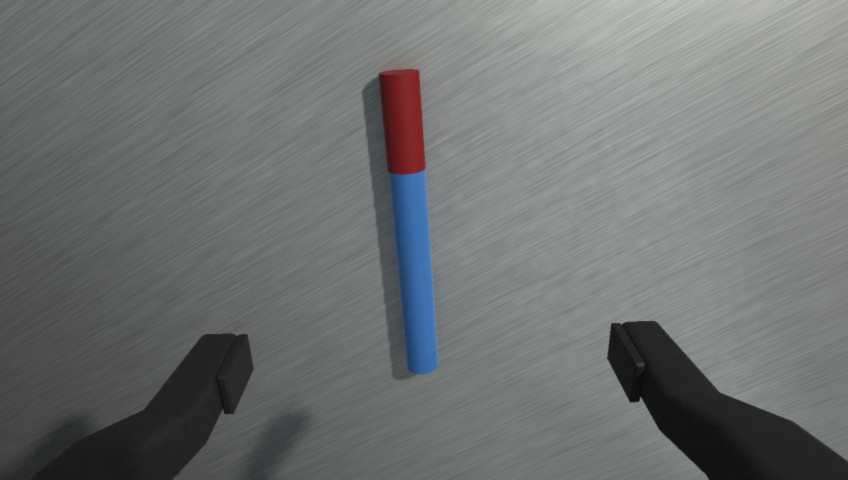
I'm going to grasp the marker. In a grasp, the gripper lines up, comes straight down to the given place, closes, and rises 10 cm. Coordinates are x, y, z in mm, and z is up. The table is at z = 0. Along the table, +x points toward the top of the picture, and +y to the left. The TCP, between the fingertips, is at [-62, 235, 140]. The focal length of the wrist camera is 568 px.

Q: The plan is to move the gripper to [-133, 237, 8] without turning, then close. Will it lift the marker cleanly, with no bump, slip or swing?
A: Yes

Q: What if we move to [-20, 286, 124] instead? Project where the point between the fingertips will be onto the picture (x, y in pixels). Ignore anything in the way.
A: [186, 137]

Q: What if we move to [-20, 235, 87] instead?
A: [426, 103]

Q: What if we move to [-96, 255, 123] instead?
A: [354, 420]

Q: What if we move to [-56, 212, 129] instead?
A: [531, 298]

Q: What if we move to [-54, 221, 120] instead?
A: [487, 270]

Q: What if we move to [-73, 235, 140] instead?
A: [429, 390]

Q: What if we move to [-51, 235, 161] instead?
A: [432, 365]
